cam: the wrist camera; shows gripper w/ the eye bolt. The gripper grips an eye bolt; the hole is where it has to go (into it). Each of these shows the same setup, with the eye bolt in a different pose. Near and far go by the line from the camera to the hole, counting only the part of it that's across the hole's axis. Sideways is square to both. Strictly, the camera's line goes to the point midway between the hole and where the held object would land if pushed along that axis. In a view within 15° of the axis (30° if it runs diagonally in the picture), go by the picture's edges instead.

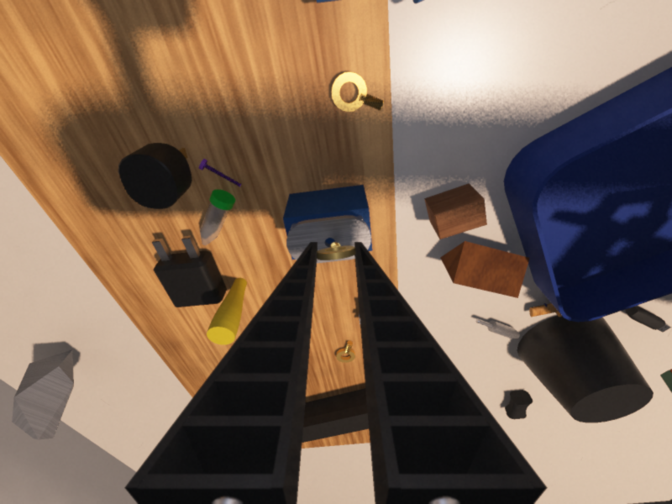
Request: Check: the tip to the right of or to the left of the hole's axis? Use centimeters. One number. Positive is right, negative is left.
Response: 0.33
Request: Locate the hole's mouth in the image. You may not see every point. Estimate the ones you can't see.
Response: (330, 242)

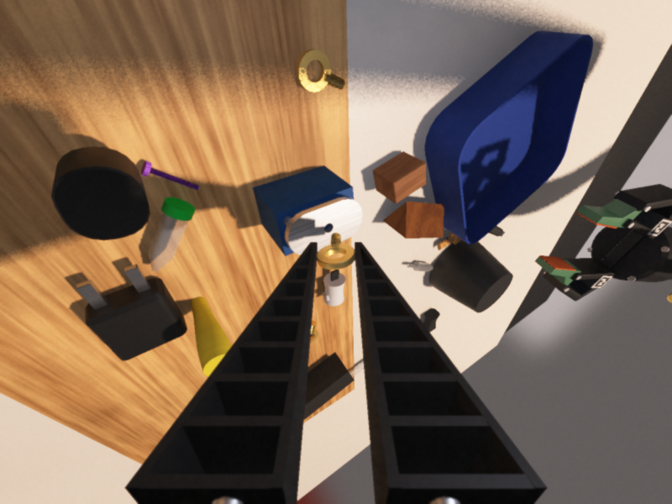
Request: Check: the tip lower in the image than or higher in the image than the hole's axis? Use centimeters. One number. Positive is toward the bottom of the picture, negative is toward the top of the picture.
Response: 0.14
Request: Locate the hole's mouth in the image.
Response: (328, 228)

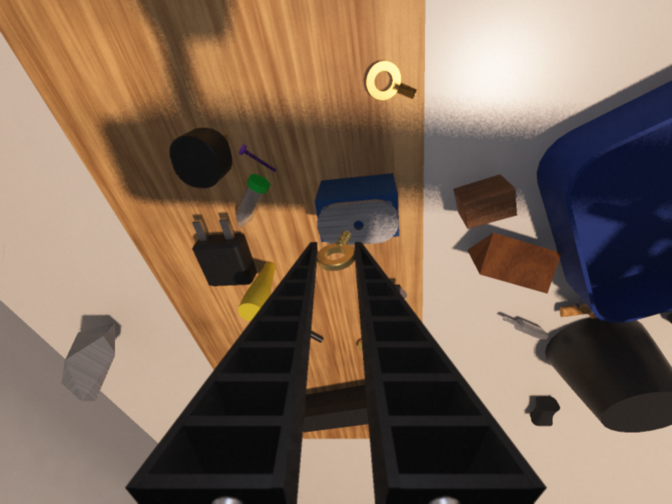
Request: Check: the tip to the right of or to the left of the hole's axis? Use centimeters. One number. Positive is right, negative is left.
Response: -0.65
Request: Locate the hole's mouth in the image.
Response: (358, 225)

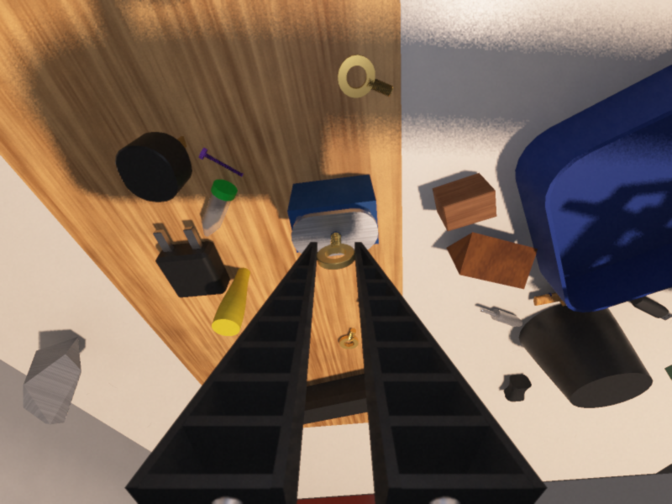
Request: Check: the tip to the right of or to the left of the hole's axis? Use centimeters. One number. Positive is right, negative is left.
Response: 0.00
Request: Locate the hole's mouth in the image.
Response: (335, 236)

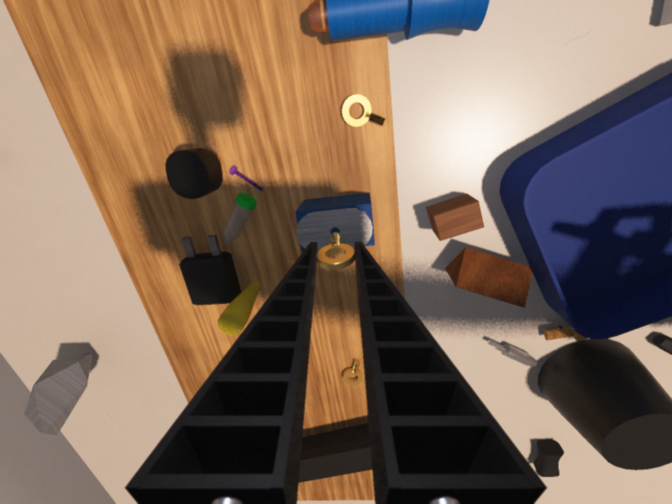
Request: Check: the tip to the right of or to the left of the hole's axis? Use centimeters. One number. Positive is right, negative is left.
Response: 0.26
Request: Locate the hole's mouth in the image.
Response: (335, 232)
